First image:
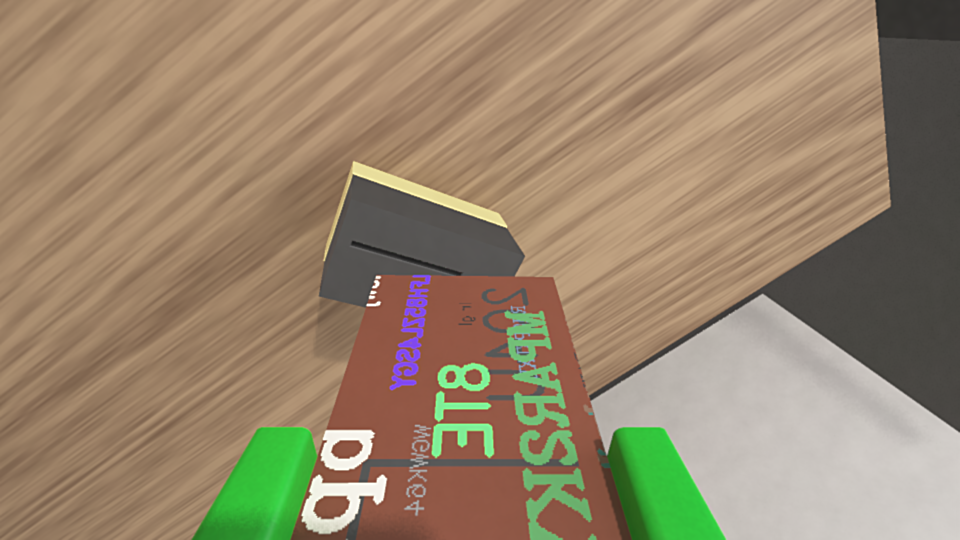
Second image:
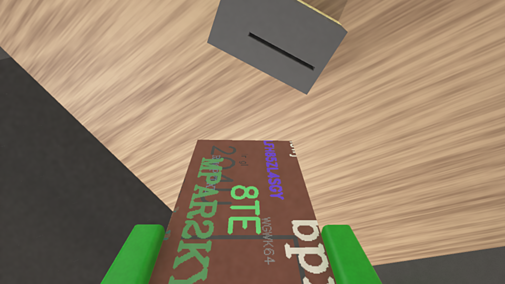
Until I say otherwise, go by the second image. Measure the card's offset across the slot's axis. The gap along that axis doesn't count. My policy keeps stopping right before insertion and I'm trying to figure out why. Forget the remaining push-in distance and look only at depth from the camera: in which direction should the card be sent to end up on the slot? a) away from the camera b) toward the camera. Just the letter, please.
b

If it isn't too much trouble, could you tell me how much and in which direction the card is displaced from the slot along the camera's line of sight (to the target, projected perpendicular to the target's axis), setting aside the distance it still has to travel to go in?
35 mm away from the camera

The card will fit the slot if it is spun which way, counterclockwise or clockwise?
clockwise

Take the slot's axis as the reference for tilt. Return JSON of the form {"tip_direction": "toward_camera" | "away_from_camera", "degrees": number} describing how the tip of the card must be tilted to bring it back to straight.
{"tip_direction": "toward_camera", "degrees": 5}

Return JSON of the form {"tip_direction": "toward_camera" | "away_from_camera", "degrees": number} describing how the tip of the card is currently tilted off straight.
{"tip_direction": "away_from_camera", "degrees": 5}

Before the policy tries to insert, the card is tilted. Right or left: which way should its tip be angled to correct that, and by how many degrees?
Right, 10 degrees

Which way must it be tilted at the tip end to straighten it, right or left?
right

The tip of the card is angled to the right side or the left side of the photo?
It is angled to the left side.

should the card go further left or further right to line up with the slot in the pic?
further right

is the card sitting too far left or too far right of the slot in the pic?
too far left
